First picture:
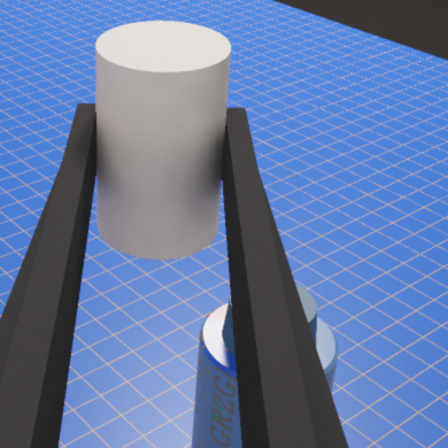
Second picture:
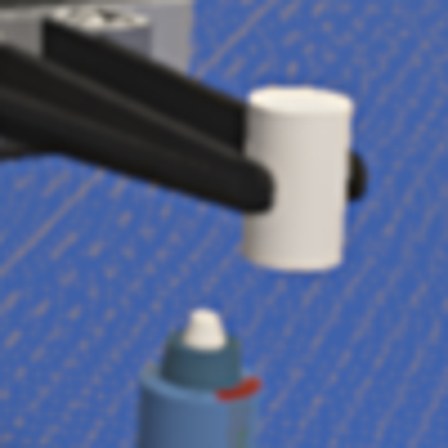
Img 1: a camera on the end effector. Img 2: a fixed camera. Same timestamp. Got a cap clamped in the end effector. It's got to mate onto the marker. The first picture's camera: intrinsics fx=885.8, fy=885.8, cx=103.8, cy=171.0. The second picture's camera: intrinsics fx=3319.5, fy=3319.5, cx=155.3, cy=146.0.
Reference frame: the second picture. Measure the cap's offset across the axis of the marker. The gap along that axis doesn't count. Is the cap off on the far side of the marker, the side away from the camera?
Yes
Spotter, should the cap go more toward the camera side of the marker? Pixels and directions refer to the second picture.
Yes
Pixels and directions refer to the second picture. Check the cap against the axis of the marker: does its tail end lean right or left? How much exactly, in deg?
left, 1°
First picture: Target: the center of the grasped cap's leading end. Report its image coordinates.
[157, 225]
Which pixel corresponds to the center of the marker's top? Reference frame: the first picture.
[275, 278]
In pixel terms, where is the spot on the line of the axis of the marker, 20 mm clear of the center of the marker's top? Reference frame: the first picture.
[289, 168]
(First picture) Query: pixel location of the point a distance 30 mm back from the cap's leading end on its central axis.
[163, 47]
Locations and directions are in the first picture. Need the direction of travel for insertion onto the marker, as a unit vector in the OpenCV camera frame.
[-0.01, 0.88, 0.48]
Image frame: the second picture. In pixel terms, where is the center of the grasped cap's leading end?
[290, 256]
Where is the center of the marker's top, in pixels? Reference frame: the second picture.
[205, 316]
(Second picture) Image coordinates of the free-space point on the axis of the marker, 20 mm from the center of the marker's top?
[212, 213]
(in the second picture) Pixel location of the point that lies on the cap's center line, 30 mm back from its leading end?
[300, 102]
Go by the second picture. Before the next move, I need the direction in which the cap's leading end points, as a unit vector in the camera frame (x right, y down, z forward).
[-0.05, 0.97, 0.24]
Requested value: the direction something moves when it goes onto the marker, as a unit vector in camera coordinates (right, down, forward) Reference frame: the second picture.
[-0.06, 0.96, 0.27]
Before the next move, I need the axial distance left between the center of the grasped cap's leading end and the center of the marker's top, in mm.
9.0 mm
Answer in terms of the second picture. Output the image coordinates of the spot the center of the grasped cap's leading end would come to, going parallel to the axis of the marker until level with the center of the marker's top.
[286, 301]
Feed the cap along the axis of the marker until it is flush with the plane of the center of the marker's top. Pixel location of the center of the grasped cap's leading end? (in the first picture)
[155, 272]
